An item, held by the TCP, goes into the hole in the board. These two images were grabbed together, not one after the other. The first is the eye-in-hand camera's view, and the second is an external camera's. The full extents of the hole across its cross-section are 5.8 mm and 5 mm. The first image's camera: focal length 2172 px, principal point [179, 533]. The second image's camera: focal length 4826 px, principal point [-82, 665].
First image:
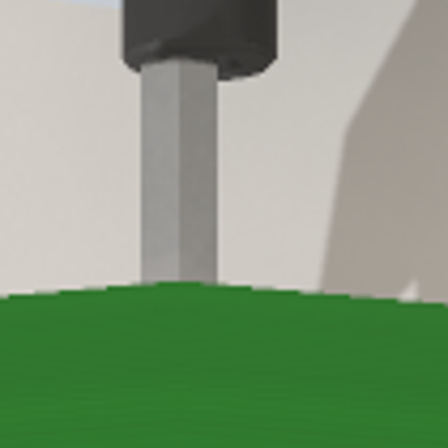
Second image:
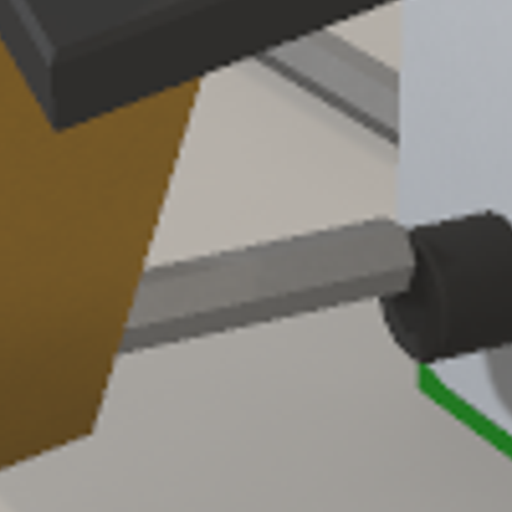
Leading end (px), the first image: [179, 67]
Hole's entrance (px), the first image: [199, 64]
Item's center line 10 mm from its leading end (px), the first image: [179, 228]
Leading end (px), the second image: [399, 252]
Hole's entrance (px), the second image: [408, 298]
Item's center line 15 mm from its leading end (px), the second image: [213, 293]
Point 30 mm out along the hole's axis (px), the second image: [34, 382]
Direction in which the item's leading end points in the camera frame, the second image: [0.91, -0.22, 0.36]
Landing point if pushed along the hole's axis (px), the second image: [413, 249]
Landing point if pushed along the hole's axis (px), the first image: [179, 48]
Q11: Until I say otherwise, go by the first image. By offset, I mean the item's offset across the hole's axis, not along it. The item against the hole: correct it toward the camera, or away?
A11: away
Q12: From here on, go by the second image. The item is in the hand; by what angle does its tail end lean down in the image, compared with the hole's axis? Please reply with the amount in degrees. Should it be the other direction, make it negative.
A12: 0
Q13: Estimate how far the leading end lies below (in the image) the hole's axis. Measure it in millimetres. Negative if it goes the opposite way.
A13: -3.3
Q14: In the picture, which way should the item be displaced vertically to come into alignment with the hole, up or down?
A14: Down
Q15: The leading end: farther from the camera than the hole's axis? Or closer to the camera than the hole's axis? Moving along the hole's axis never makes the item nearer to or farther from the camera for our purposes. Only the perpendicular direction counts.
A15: Closer
